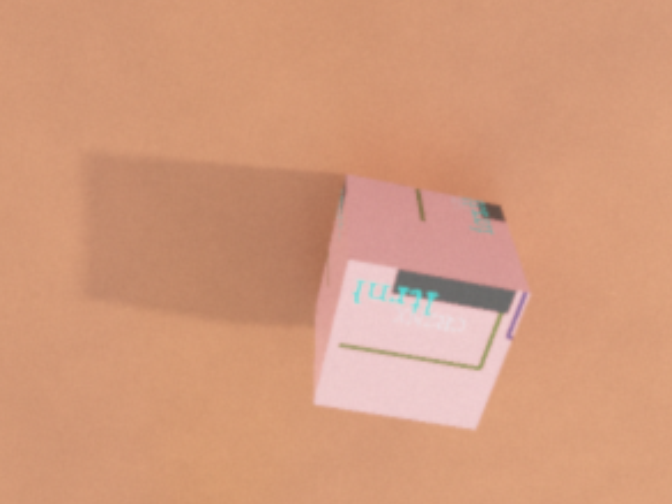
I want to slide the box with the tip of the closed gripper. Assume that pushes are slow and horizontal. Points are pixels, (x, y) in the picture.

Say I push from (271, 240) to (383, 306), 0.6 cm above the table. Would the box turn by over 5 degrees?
Yes.
